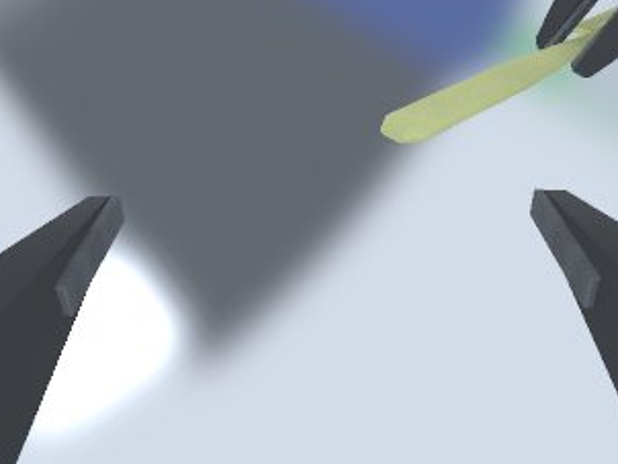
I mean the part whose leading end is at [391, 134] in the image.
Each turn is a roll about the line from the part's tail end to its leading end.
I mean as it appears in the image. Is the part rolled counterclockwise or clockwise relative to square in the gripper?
counterclockwise
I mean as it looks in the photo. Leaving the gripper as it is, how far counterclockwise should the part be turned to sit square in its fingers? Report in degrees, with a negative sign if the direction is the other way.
-15
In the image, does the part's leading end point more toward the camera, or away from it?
toward
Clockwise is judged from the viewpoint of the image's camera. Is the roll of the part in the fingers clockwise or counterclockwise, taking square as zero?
counterclockwise
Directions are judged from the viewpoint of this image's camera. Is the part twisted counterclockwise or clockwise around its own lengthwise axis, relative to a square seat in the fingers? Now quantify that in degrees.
counterclockwise, 15°
